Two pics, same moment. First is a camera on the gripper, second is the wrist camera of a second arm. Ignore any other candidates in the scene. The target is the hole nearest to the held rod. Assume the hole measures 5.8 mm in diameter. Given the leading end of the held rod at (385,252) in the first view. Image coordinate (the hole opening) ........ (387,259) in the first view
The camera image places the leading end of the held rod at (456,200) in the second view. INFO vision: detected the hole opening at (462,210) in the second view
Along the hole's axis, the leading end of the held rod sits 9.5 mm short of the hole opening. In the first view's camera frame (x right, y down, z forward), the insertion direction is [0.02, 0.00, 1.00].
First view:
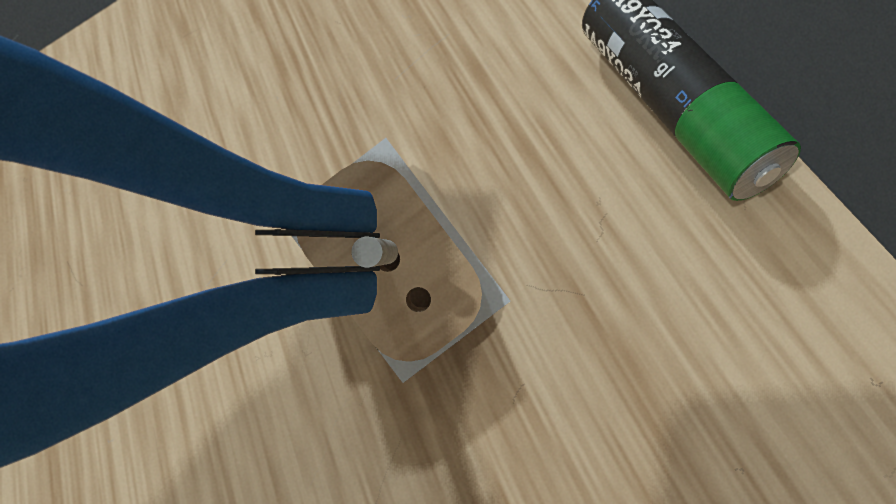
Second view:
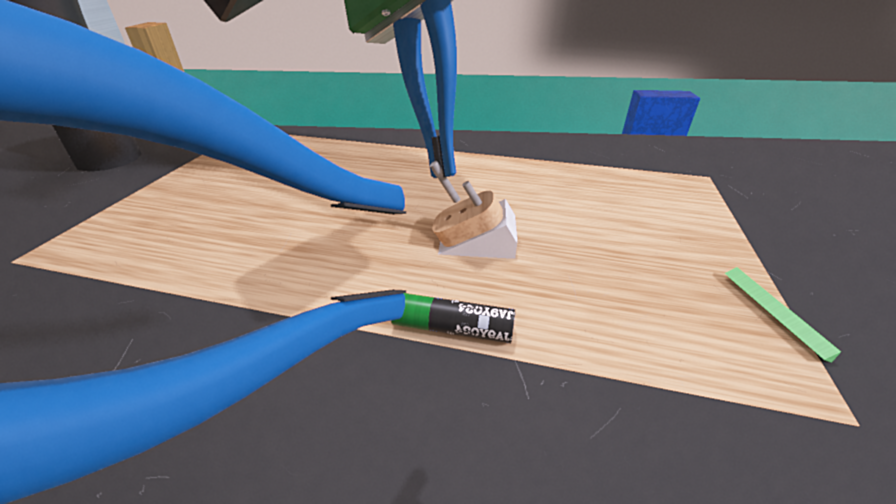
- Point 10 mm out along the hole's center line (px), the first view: (382,259)
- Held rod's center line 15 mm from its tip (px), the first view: (377,252)
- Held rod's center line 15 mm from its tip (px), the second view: (445,182)
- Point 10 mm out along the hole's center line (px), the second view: (455,199)
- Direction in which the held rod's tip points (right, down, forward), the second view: [0.51, 0.71, 0.48]
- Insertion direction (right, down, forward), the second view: [0.51, 0.71, 0.48]
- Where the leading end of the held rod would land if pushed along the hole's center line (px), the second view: (463,211)
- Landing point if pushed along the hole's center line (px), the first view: (390,252)

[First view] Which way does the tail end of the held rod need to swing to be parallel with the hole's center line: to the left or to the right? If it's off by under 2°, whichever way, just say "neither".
neither

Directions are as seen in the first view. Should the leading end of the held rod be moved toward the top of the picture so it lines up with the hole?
No

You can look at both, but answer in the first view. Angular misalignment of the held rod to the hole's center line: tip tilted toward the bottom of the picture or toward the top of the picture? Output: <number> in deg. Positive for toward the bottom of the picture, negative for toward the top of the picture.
0.0

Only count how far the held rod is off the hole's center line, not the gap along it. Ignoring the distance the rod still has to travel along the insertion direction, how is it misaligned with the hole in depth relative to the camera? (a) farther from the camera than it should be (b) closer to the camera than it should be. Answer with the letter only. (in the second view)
b

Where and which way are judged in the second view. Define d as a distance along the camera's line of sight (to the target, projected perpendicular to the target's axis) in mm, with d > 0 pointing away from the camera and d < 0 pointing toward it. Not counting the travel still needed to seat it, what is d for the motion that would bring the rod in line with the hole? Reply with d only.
1.7
